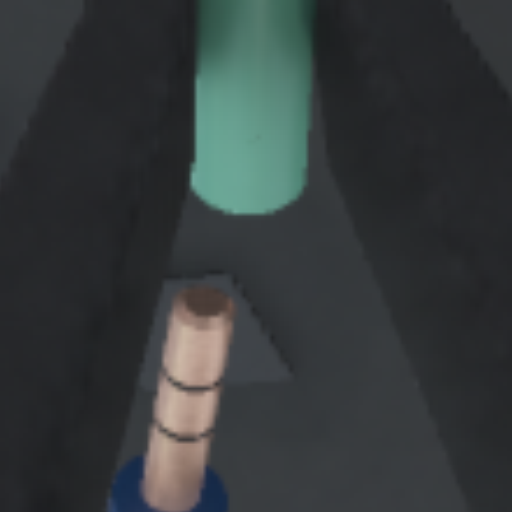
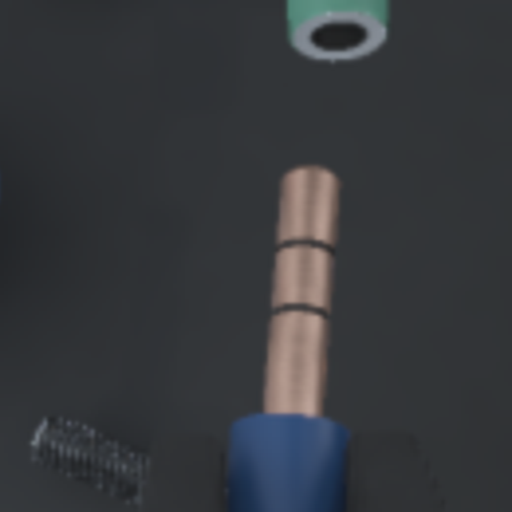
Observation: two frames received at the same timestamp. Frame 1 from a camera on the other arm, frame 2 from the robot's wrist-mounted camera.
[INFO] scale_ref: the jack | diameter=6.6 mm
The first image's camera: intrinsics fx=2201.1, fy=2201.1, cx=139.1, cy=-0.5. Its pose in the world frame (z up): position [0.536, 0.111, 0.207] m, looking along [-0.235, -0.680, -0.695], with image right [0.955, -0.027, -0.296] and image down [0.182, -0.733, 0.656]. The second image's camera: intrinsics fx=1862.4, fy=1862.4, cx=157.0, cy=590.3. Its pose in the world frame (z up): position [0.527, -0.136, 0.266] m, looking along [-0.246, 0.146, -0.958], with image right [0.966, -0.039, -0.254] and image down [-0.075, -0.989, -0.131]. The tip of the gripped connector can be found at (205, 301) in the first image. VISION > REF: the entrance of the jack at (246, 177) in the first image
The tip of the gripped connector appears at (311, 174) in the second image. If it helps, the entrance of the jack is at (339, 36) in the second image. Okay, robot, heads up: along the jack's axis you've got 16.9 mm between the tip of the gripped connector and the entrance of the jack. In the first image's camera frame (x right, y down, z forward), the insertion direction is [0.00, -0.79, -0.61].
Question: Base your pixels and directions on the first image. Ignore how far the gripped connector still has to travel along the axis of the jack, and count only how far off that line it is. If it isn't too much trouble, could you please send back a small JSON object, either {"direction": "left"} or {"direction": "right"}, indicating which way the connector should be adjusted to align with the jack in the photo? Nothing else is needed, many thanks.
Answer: {"direction": "right"}
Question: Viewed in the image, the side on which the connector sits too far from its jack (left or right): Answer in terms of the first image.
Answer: Left
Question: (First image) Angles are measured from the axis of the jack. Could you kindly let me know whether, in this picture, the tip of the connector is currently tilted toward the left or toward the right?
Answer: The tip is tilted toward the right.
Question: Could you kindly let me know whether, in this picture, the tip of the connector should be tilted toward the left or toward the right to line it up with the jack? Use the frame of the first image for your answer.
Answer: The tip should be tilted toward the left.
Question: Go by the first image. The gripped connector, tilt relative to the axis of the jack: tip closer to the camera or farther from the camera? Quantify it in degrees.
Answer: farther, 1°
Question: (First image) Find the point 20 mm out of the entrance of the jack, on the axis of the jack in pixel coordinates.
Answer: (240, 323)
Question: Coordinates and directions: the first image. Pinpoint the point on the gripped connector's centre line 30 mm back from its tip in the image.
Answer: (170, 496)
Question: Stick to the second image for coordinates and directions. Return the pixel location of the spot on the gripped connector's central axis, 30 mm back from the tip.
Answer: (291, 433)
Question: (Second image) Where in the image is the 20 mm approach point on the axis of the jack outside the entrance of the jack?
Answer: (346, 201)
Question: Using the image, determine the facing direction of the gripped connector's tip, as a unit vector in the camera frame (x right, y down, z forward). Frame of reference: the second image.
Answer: [0.09, -0.97, 0.24]
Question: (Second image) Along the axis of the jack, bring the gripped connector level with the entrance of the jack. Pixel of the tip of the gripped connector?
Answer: (306, 36)
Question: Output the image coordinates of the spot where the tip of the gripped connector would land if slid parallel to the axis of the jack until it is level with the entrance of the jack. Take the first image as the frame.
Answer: (208, 176)
